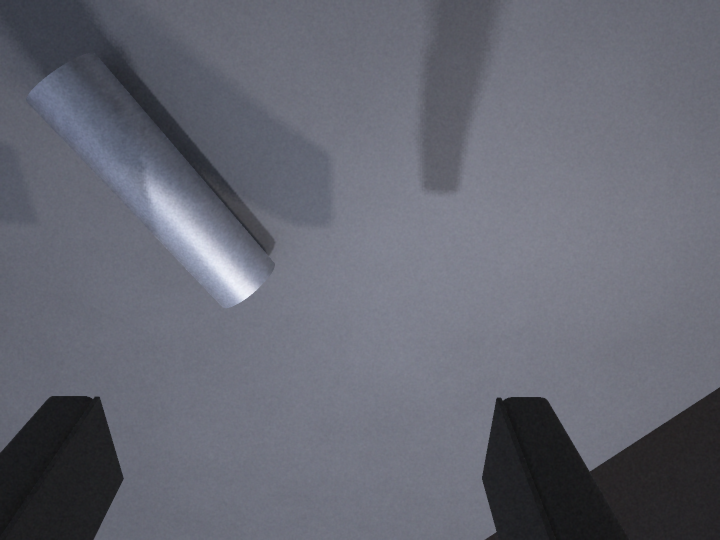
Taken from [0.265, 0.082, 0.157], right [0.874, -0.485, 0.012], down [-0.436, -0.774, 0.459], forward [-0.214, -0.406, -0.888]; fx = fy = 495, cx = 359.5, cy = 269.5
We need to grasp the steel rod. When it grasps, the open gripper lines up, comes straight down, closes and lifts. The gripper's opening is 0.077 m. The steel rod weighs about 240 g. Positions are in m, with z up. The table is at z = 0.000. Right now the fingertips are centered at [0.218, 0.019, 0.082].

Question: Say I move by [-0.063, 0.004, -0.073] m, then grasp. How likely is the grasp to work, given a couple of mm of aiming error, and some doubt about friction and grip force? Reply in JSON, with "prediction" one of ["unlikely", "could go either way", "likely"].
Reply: {"prediction": "unlikely"}

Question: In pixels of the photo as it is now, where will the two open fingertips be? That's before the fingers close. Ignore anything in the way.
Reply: [57, 339] and [272, 340]
